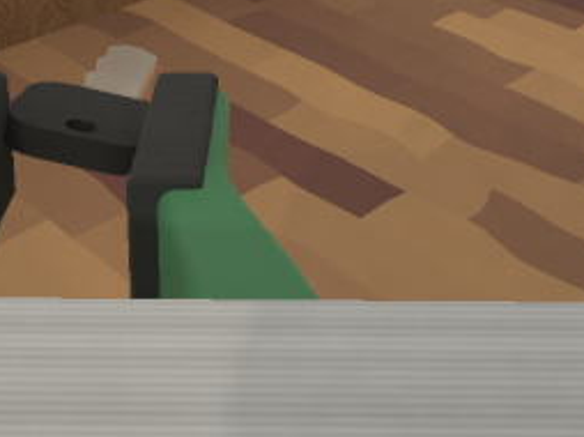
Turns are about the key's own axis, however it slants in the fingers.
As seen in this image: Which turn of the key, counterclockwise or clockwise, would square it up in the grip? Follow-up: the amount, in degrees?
Counterclockwise, 12.4°
